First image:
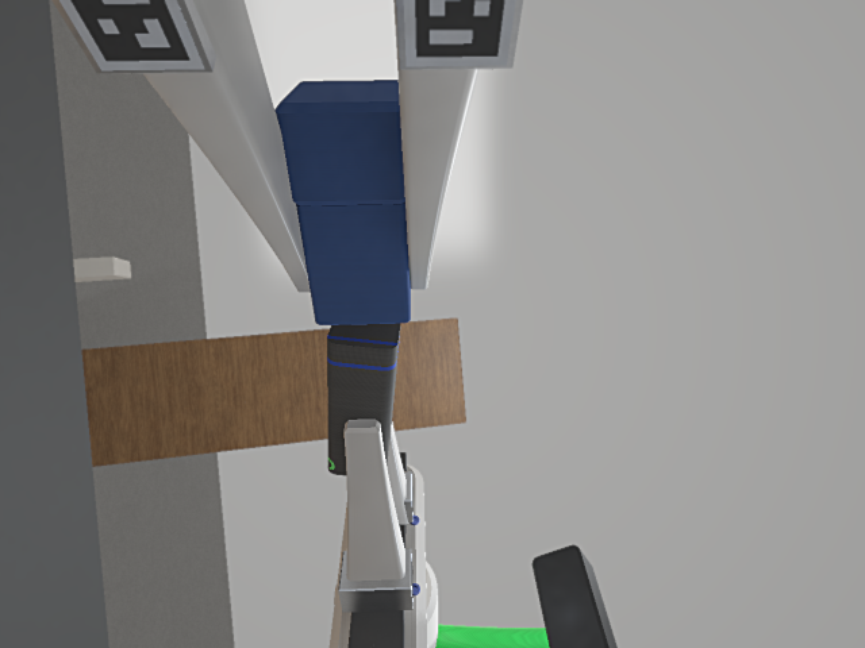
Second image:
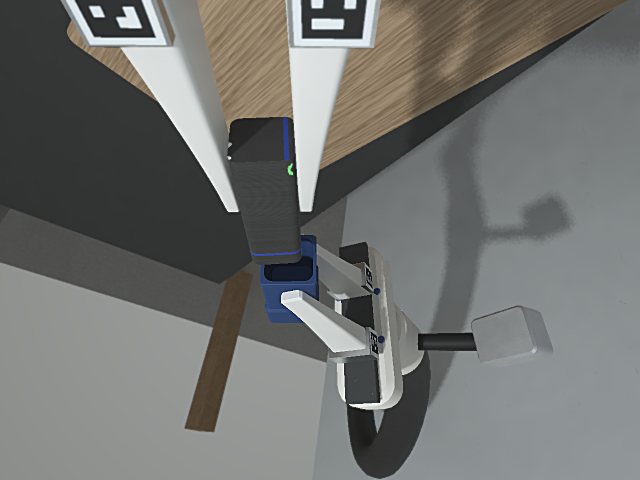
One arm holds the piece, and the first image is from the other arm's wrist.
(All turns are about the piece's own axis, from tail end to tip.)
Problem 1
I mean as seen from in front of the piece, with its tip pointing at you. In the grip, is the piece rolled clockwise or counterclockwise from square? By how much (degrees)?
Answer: Clockwise, 3°
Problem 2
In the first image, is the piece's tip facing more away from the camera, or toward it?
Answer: Toward
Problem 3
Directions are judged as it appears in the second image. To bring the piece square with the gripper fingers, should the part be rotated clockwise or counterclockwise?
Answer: Clockwise
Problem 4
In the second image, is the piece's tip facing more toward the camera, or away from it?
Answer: Away
